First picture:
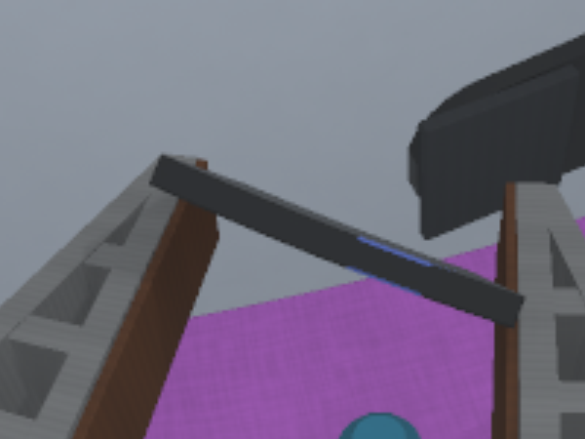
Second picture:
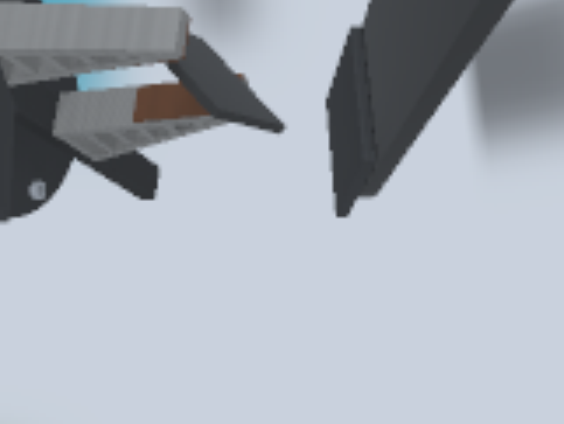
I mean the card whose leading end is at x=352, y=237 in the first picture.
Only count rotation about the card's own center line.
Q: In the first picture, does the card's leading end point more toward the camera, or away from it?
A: Away
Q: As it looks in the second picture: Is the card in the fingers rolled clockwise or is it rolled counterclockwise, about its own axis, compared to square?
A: Counterclockwise
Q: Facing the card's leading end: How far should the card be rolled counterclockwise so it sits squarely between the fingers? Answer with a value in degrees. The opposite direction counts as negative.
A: -17
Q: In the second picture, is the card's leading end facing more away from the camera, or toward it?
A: Toward
